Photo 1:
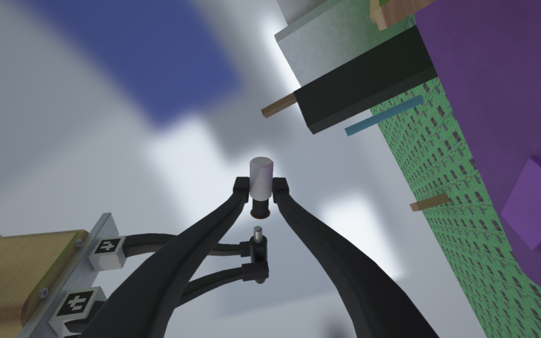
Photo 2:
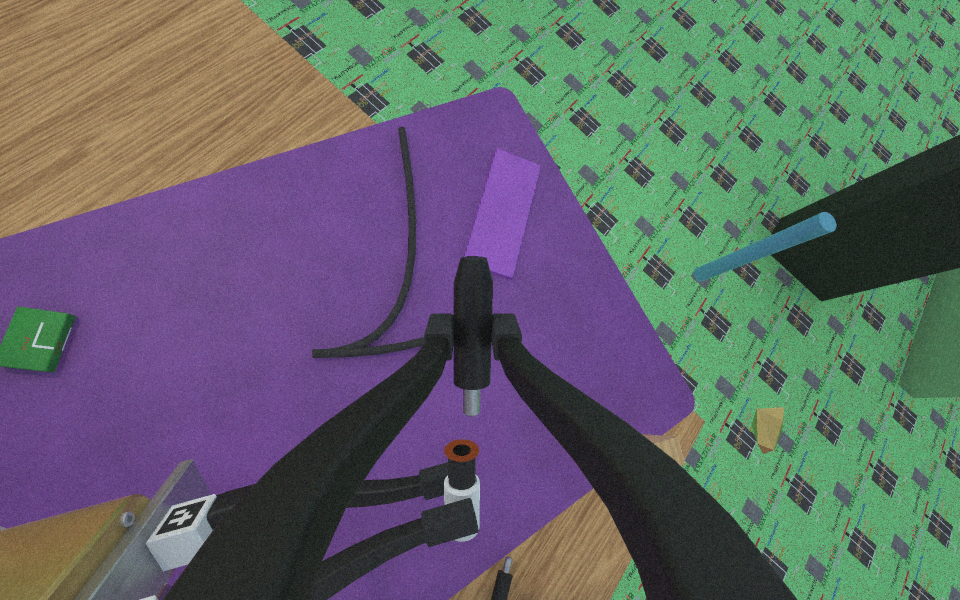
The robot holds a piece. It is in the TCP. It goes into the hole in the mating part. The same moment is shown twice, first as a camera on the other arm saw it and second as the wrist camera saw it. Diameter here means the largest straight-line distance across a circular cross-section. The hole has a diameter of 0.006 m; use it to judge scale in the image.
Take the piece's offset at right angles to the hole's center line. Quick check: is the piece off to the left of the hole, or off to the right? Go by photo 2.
It's off to the right.
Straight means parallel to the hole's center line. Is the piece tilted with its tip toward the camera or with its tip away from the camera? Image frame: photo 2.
It's tilted 3° with its tip toward the camera.
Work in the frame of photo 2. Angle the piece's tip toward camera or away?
away
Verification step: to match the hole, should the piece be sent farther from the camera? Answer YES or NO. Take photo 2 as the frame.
YES
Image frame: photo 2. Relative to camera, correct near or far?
Far
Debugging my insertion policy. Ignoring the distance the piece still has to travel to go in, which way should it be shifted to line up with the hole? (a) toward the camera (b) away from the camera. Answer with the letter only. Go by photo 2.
b
